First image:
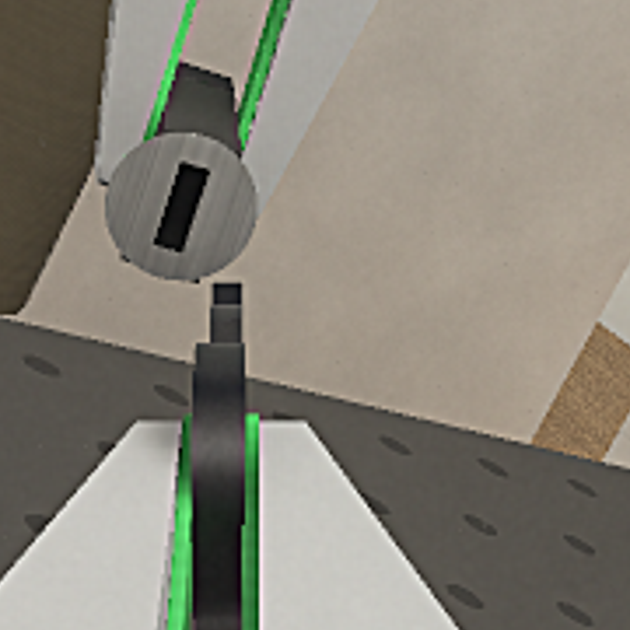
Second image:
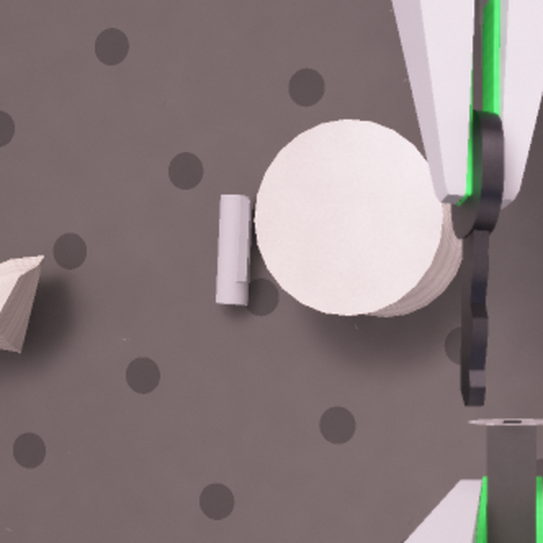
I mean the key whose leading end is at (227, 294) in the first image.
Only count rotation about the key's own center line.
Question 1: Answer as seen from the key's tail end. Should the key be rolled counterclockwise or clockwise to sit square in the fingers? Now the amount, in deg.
0°
